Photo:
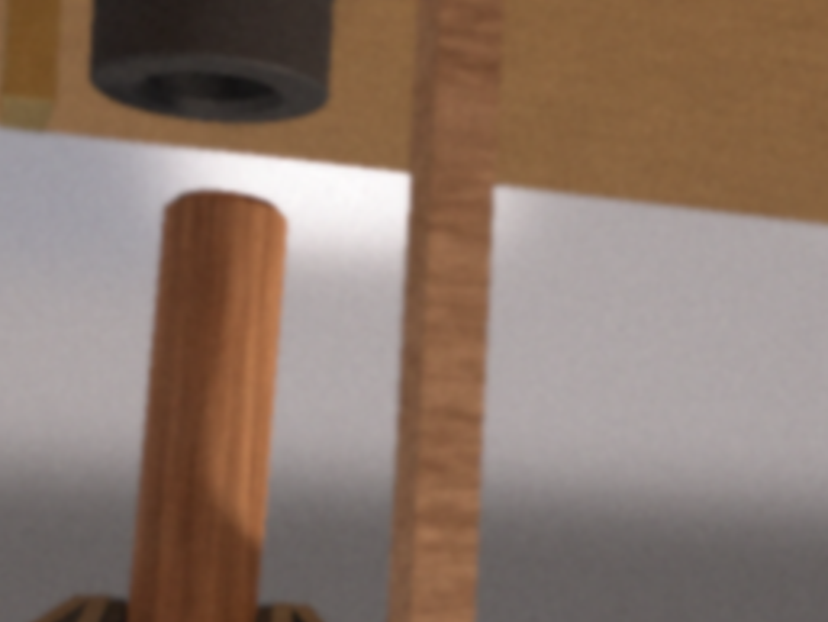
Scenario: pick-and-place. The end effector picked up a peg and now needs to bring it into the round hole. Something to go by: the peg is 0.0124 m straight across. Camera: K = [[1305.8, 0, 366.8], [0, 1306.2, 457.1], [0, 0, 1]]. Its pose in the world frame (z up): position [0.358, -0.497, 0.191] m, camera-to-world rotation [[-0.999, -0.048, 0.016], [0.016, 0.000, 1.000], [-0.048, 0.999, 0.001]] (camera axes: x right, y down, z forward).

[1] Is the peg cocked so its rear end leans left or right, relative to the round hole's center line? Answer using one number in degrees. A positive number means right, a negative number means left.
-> -2.1
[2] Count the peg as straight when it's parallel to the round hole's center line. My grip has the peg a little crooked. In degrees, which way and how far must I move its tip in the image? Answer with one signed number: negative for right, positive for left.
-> 2.1°
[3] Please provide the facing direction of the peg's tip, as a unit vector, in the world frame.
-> [-0.02, 0.09, -1.00]
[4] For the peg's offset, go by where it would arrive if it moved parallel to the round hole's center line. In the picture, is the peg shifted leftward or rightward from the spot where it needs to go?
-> It's shifted rightward.
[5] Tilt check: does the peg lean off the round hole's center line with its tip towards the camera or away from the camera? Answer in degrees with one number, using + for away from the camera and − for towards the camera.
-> 5.0
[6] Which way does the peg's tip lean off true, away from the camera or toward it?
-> Away
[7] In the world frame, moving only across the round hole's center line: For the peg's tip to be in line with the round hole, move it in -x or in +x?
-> +x
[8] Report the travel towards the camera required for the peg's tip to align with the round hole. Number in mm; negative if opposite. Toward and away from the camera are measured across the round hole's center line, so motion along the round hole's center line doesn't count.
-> 1.6
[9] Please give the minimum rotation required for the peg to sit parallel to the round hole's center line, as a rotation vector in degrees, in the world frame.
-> [-5, -1, 0]
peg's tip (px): x=227, y=204
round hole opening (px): x=210, y=94
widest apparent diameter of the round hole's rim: 131 px
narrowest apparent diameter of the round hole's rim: 35 px
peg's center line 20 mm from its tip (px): x=210, y=403
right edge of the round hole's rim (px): x=275, y=99
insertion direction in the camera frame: [0.05, -1.00, 0.00]
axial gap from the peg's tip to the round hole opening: 10.3 mm
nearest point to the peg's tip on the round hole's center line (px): x=205, y=199
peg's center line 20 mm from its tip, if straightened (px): x=217, y=405
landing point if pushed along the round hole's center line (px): x=232, y=100
